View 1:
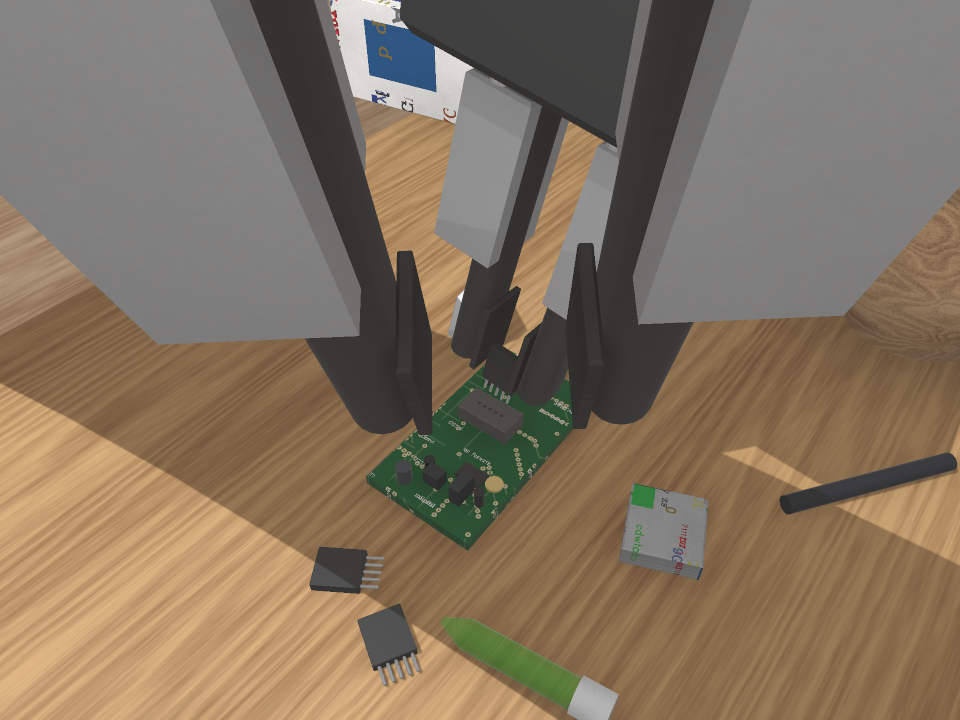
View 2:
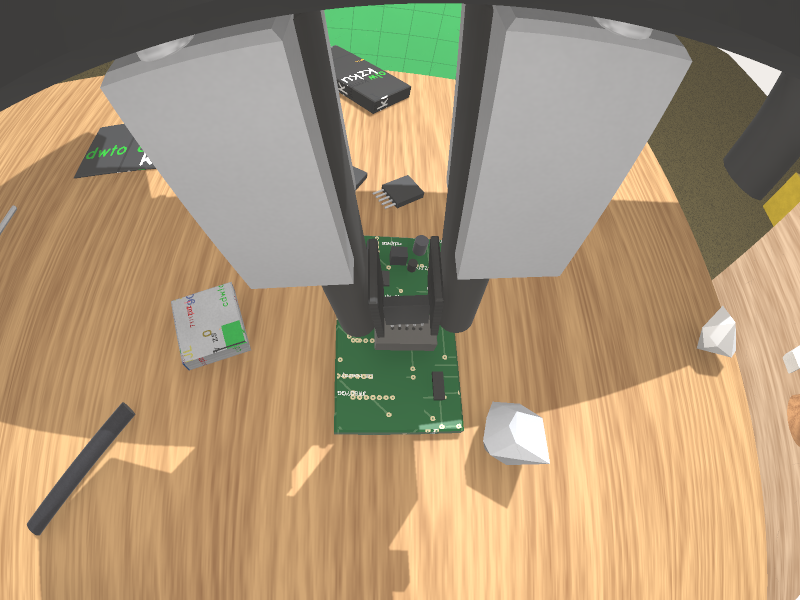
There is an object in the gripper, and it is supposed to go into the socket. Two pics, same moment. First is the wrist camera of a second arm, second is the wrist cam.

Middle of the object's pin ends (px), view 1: [495, 394]
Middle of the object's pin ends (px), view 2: [407, 325]
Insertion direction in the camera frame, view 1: [-0.01, 0.70, 0.71]
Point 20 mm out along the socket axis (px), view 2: [416, 301]
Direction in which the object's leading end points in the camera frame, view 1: [-0.21, 0.67, 0.71]

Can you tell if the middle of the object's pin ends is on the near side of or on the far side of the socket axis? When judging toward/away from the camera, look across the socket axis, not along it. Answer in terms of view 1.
Far side

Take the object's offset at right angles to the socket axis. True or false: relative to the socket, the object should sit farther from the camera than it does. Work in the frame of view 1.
False
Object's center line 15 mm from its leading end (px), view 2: [406, 309]
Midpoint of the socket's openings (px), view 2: [406, 328]
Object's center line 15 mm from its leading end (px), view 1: [505, 367]
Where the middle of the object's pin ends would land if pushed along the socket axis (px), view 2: [404, 333]
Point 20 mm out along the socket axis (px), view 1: [490, 371]

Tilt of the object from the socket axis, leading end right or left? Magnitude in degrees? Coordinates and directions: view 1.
Left, 11°

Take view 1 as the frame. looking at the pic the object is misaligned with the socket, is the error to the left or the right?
to the right

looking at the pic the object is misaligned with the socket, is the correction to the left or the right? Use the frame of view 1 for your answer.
to the left
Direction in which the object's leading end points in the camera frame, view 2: [0.03, 0.39, 0.92]
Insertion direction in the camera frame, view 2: [-0.14, 0.48, 0.87]
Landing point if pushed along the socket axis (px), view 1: [495, 407]
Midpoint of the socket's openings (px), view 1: [490, 409]

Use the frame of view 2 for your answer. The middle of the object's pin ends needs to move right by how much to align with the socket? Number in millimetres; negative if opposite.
0.2
